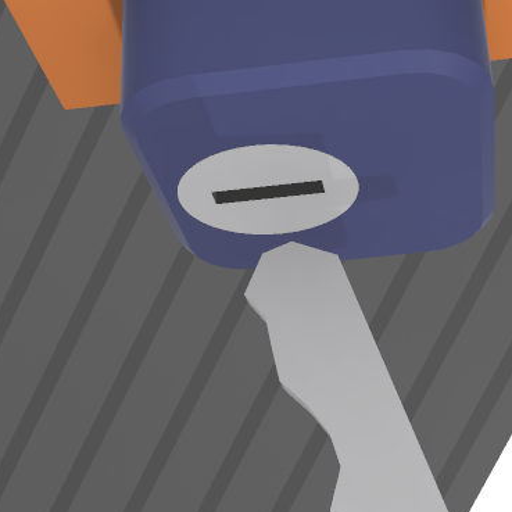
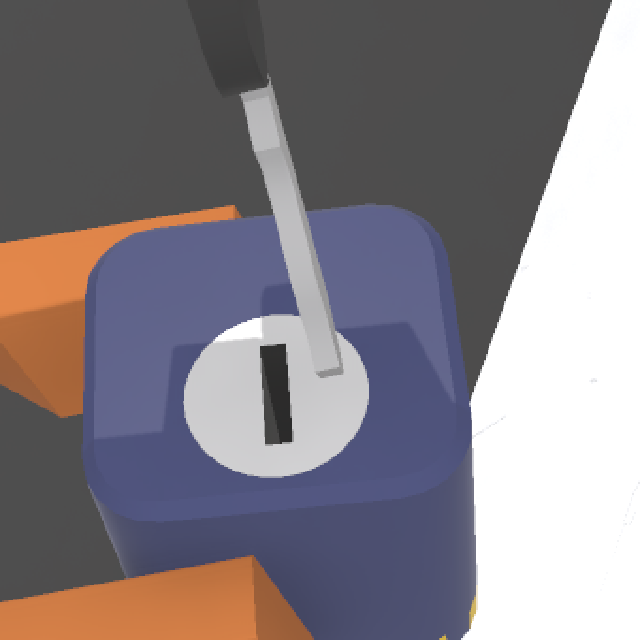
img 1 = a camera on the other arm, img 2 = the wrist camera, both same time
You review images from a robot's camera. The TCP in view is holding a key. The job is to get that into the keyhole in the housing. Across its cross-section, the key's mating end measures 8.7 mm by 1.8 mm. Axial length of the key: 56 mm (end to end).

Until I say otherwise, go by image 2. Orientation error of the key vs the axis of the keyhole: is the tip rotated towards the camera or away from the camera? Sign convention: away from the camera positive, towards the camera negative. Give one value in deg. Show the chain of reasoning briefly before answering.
If it were straight, the key would be seen about 32° from end-on
It's seen about 49° from end-on
Its tail end leans 49 - 32 = 17° away from the camera, so its tip points towards the camera
Answer: -17

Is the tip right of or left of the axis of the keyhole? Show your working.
Tip at (330, 365), keyhole at (276, 393)
Gap along the axis ≈ 3.3 mm
Pushed straight in, it lands at (333, 386)
Its miss has a component of 58.0 px right
Scale that way ≈ 12.63 px/mm
Offset = 58.0 / 12.63 = 4.6 mm
Answer: Right

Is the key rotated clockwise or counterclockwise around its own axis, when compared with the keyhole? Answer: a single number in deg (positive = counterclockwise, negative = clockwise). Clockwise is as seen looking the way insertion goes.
4

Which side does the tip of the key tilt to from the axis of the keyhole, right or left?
Right
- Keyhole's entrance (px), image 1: (268, 192)
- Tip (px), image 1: (279, 252)
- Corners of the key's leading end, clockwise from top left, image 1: (262, 253), (291, 241), (296, 252), (267, 264)
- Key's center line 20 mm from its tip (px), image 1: (362, 460)
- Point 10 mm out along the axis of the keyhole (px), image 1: (272, 304)
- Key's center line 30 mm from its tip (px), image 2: (241, 38)
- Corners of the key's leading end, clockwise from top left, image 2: (317, 356), (340, 351), (343, 373), (320, 378)
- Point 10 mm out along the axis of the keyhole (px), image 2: (261, 325)
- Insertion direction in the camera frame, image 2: [0.12, 0.62, 0.77]
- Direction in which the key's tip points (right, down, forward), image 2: [0.23, 0.81, 0.54]
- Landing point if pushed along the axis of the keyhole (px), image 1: (278, 218)

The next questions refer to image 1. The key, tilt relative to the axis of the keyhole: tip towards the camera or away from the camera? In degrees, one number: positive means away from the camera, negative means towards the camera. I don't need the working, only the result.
9
